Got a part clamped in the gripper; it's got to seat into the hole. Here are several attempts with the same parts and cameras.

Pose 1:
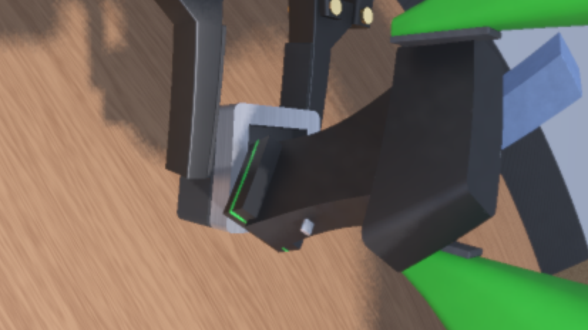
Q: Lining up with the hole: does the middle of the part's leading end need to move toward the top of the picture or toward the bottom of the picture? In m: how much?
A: 0.0072 m up

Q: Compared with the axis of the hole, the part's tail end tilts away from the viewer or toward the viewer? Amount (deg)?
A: 5.5° toward

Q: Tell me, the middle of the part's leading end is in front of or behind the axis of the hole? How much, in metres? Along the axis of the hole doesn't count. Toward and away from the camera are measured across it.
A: 0.0076 m in front

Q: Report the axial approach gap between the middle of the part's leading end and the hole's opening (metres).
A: 0.0045

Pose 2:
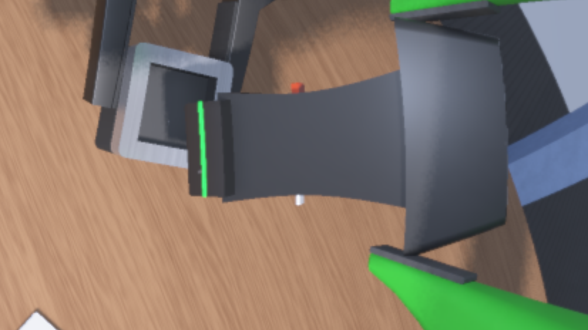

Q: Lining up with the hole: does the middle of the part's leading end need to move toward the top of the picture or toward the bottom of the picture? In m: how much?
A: 0.0080 m up

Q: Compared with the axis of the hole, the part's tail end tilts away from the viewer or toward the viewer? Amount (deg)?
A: 28.1° away

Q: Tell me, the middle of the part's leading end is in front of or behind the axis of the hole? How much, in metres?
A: 0.0052 m in front

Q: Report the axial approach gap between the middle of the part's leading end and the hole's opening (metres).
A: 0.0287

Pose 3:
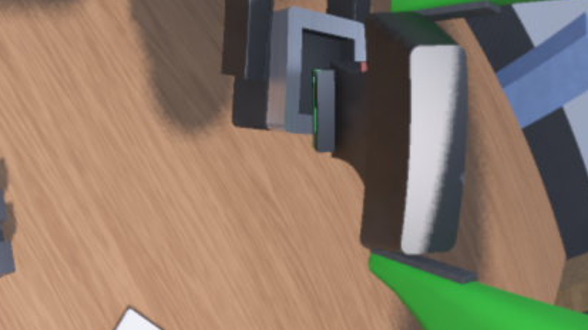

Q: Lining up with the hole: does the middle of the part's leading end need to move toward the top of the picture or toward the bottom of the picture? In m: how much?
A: 0.0077 m up

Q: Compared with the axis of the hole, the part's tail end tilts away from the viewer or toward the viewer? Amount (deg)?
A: 34.3° toward

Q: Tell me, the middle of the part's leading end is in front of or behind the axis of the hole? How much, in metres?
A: 0.0007 m in front

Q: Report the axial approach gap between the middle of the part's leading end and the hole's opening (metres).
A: 0.0069

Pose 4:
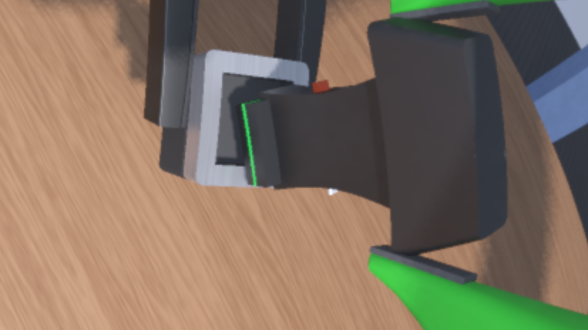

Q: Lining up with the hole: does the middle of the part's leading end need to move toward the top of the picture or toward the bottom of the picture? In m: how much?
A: 0.0030 m up

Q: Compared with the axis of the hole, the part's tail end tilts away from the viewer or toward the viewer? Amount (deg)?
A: 0.0°

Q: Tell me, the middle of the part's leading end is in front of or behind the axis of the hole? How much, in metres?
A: 0.0041 m behind

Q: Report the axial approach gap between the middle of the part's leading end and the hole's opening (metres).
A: 0.0008

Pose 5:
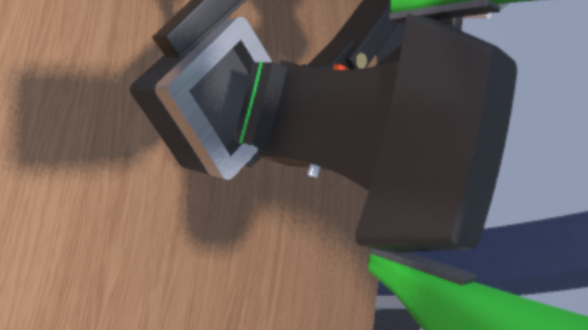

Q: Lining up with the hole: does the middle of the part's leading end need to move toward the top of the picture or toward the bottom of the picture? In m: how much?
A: 0.0029 m up

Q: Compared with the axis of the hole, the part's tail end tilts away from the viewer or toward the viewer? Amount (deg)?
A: 4.8° toward

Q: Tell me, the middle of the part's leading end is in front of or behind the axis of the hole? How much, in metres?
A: 0.0023 m behind

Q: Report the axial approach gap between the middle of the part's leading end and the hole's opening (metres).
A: 0.0117

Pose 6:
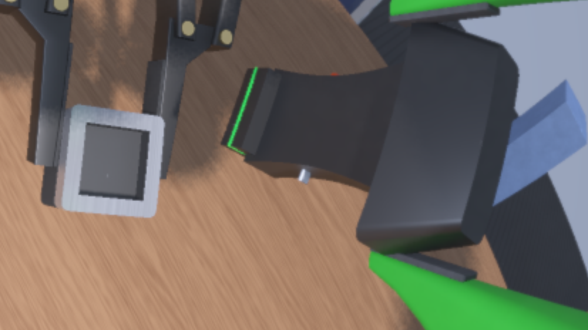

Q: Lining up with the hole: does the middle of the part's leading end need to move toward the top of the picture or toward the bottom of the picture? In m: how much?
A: 0.0062 m down

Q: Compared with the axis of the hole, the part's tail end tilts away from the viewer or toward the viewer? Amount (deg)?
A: 1.6° toward

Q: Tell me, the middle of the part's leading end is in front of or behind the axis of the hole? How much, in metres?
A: 0.0195 m behind

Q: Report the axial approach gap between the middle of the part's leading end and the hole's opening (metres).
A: 0.0430

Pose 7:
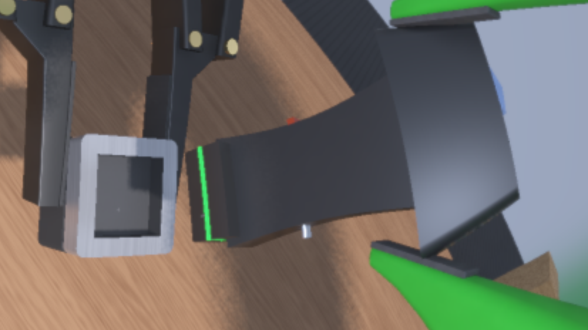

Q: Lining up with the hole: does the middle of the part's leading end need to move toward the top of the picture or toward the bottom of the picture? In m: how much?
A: 0.0001 m down

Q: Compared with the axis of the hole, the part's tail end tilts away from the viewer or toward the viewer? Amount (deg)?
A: 13.1° away

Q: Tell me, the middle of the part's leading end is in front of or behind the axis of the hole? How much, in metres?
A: 0.0017 m behind

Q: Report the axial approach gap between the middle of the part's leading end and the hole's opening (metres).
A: 0.0286

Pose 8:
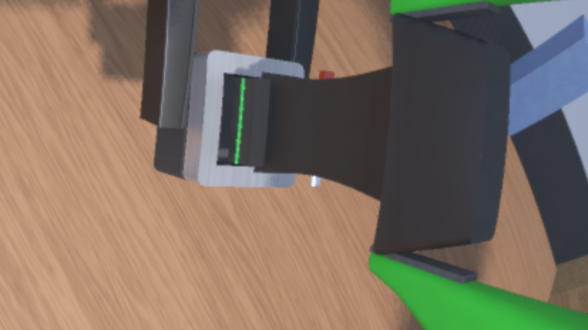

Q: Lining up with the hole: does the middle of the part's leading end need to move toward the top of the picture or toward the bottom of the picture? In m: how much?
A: 0.0000 m

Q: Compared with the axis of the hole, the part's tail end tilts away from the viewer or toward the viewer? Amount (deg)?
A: 0.0°

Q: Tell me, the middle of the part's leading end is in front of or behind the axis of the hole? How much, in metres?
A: 0.0000 m

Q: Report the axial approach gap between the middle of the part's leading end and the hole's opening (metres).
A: 0.0018
